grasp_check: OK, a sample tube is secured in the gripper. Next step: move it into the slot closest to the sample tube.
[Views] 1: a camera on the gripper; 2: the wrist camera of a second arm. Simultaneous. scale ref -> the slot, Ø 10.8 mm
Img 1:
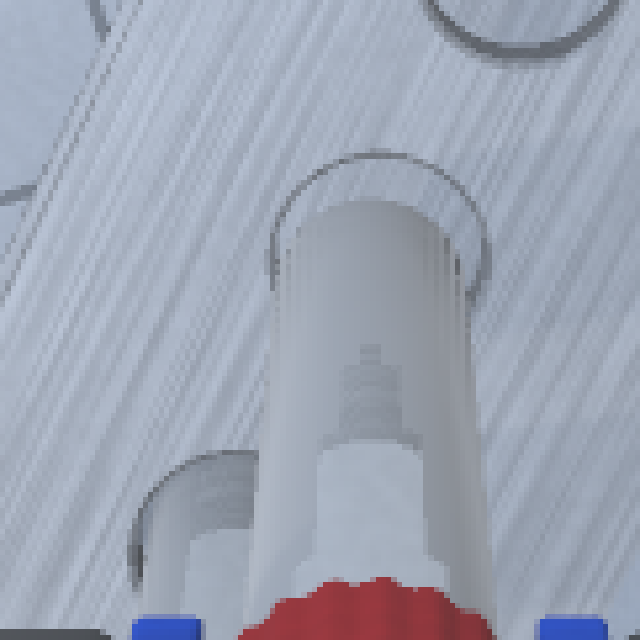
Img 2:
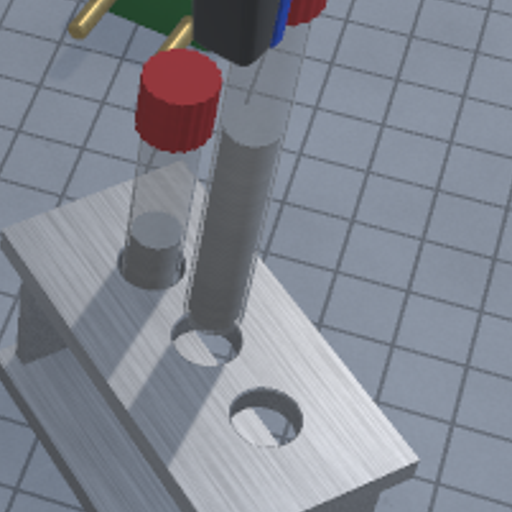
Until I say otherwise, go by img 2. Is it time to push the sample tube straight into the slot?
Yes. It's lined up and straight, so slide it straight in.
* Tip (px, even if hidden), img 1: [370, 287]
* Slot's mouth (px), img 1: [379, 261]
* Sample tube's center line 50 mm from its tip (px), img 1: [370, 594]
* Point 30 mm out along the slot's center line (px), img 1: [382, 419]
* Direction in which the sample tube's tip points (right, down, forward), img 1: [0.00, -0.19, 0.98]
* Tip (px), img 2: [213, 314]
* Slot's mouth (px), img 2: [206, 337]
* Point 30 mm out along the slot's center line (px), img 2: [232, 213]
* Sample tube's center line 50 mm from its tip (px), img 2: [261, 86]
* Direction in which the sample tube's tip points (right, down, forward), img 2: [0.02, 0.60, 0.80]
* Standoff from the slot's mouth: 0.55 cm
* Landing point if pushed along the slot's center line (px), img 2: [208, 335]
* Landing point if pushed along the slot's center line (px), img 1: [370, 262]
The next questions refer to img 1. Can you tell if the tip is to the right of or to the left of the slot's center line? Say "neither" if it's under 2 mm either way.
neither
